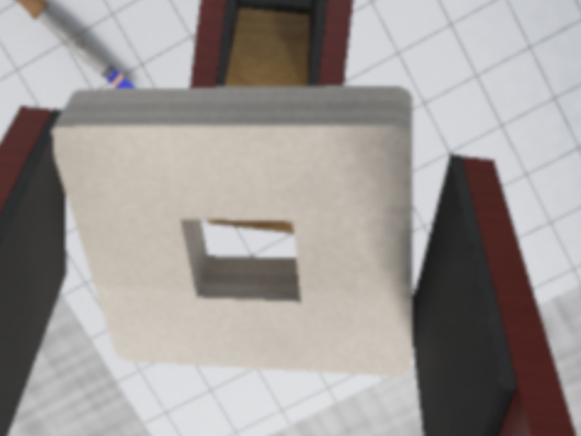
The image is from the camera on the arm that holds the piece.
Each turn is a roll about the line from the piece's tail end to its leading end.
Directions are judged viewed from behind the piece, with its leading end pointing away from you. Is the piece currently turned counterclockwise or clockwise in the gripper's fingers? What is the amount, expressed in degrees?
counterclockwise, 11.5°

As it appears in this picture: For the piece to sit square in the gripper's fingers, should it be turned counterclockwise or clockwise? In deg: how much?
clockwise, 11.5°

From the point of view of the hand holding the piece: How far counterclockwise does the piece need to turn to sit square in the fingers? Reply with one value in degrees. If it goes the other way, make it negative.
-11.5

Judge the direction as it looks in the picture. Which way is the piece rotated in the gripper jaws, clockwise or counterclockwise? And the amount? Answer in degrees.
counterclockwise, 11.5°
